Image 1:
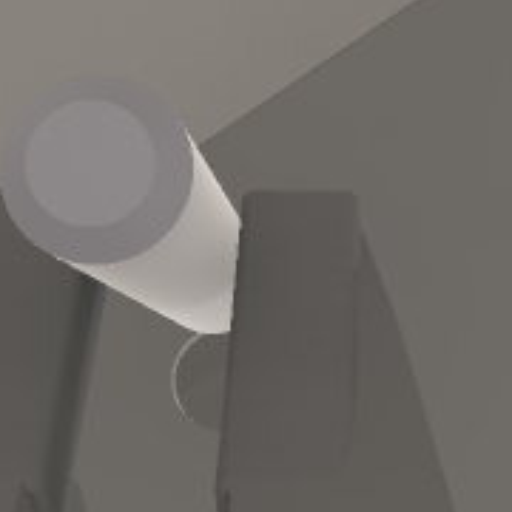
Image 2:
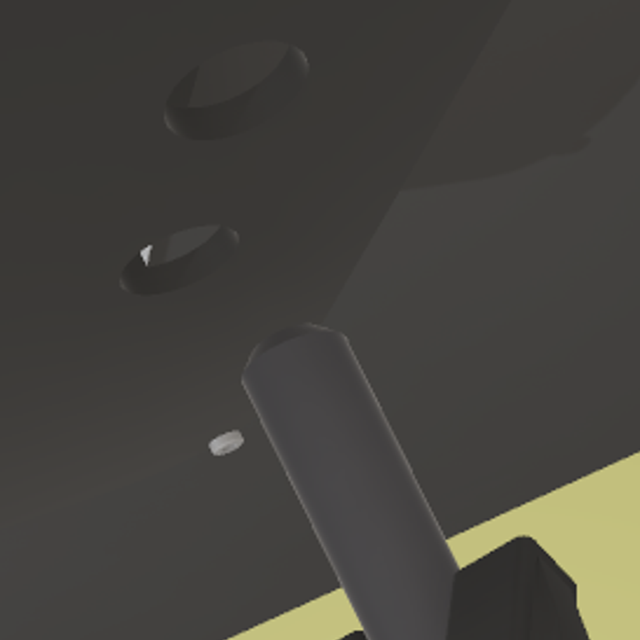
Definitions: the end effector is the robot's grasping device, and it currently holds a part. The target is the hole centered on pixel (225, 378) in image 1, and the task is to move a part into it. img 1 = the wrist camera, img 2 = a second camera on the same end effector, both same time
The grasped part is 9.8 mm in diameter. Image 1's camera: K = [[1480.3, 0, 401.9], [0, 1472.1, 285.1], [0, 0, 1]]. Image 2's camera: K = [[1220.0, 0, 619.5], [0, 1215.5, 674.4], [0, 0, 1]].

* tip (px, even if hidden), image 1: (214, 281)
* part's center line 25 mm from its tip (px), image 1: (181, 249)
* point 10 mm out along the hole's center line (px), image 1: (214, 368)
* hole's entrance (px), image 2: (180, 261)
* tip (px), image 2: (286, 343)
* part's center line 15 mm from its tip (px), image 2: (361, 496)
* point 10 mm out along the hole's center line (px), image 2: (239, 371)
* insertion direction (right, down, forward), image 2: [-0.47, -0.88, -0.04]
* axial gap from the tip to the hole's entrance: 7.3 mm
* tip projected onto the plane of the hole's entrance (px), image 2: (246, 268)
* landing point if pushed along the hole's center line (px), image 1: (222, 293)

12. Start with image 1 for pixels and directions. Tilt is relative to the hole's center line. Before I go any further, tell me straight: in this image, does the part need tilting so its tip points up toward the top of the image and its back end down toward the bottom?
No

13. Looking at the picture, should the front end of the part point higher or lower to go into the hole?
lower

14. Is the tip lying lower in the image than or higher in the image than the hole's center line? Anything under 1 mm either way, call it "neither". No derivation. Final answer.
higher

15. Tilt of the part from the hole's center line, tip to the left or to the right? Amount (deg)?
left, 0.1°
